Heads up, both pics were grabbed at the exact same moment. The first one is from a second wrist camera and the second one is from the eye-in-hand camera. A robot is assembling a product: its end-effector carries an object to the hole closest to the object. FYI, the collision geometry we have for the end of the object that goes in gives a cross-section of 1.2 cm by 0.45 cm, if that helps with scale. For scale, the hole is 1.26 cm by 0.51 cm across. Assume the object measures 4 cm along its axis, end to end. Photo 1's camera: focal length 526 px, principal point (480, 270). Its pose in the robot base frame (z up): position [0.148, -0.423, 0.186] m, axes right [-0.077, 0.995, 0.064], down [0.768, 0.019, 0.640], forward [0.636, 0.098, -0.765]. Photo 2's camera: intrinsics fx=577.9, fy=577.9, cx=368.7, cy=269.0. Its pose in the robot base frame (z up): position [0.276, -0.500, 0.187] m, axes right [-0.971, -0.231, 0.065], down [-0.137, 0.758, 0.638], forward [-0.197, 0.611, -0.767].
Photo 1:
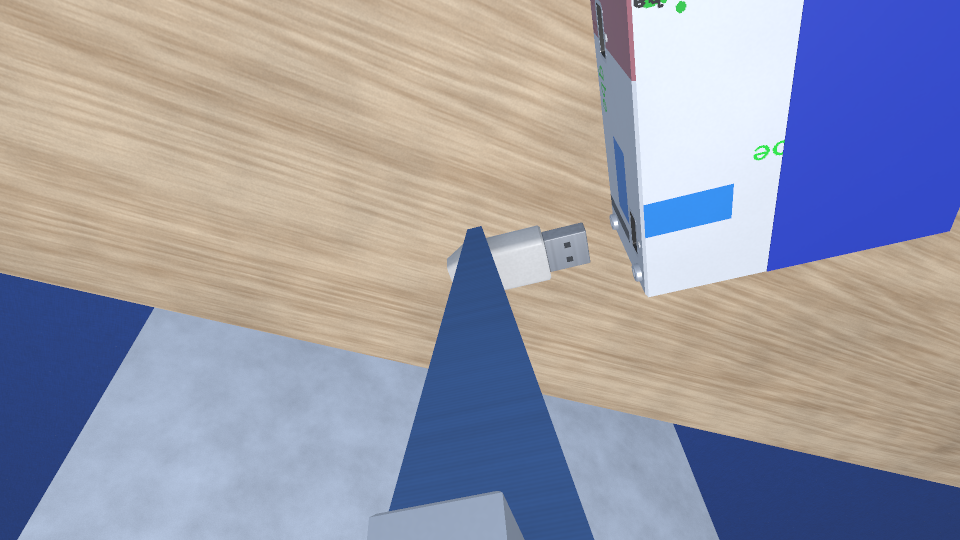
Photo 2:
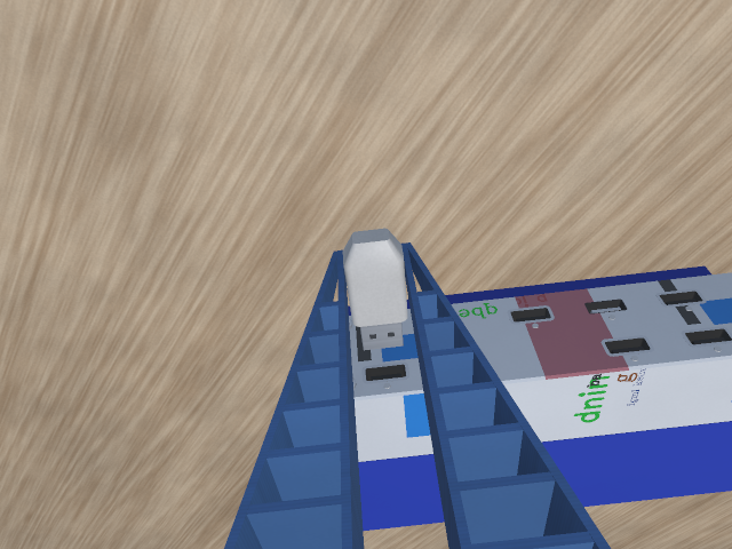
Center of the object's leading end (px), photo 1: (586, 242)
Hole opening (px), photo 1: (633, 232)
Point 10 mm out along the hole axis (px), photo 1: (598, 240)
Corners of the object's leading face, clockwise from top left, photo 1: (582, 221), (586, 230), (590, 263), (587, 253)
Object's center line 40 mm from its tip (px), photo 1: (452, 274)
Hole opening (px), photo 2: (385, 372)
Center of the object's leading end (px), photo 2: (382, 343)
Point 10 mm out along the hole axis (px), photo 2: (383, 351)
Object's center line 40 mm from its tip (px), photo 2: (370, 236)
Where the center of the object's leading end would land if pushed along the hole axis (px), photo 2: (386, 372)
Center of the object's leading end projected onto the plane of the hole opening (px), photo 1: (633, 231)
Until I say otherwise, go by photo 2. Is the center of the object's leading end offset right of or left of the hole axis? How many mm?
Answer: 0 mm
